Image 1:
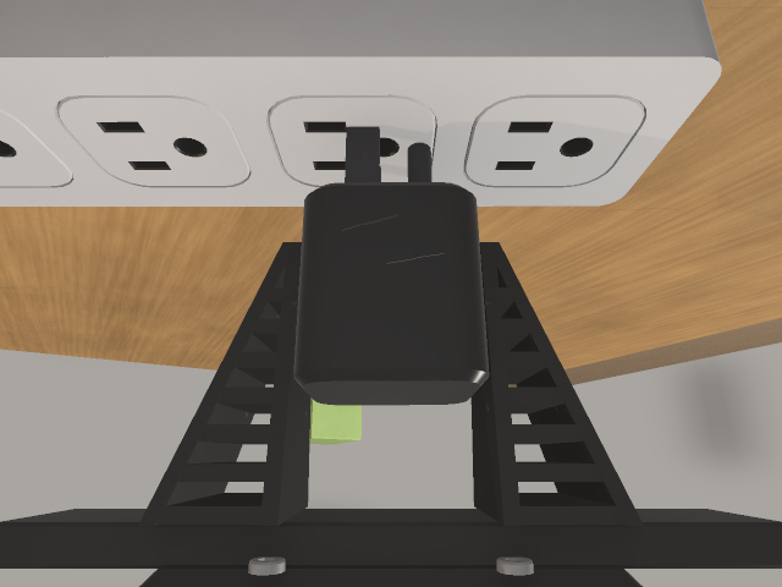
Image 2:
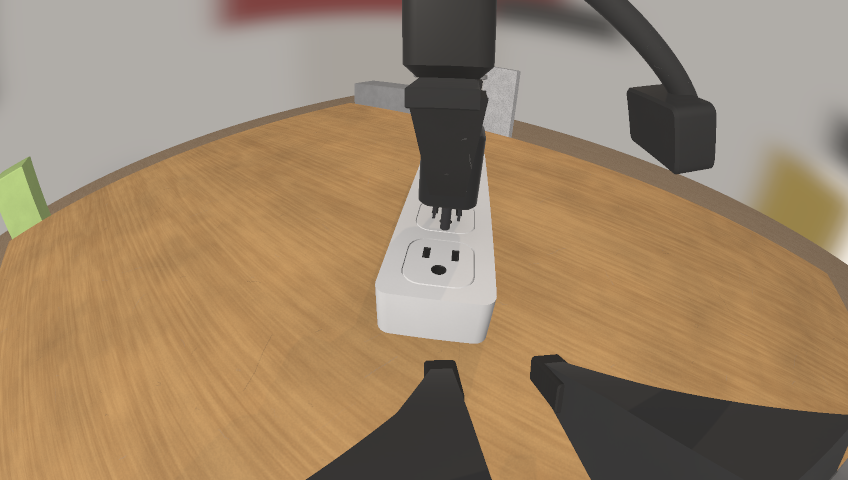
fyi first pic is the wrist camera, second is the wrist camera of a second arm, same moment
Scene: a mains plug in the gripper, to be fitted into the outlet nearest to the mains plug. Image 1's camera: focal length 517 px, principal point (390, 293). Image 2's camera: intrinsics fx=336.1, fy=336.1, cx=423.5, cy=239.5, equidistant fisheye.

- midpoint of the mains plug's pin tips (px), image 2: (445, 222)
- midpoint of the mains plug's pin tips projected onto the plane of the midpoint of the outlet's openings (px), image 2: (445, 222)
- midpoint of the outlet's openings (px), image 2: (446, 215)
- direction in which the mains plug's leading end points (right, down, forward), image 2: [-0.05, 0.82, 0.57]
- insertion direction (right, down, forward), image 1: [0.00, -0.94, 0.35]
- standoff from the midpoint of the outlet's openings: 0.2 mm

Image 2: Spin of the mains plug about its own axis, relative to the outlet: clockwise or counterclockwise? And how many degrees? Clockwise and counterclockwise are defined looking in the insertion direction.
0°
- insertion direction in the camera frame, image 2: [-0.05, 0.83, 0.56]
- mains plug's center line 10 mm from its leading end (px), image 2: (447, 205)
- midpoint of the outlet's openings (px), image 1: (354, 147)
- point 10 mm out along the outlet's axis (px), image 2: (448, 198)

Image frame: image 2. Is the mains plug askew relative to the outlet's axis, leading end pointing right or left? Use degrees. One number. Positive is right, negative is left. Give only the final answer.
0
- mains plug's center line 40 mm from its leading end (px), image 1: (391, 339)
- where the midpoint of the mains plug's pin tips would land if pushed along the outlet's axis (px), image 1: (390, 147)
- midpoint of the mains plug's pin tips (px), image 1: (390, 148)

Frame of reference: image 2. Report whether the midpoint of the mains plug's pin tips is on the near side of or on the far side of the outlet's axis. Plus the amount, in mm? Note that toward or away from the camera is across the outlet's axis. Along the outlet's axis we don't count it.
near side, 7.2 mm
